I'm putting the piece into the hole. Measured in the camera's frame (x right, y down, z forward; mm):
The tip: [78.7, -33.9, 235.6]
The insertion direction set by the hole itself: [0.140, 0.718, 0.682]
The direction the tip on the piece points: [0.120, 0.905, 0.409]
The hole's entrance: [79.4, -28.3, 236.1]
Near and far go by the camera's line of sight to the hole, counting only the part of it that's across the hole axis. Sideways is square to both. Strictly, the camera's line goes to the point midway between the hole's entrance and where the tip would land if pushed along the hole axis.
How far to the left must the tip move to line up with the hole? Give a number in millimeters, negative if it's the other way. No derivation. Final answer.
-1
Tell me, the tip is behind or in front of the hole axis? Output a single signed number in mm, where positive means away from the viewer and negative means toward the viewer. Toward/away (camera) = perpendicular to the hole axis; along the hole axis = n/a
3
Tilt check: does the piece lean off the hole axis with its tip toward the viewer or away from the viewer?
toward
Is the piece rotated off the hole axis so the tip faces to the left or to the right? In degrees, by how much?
5 degrees right
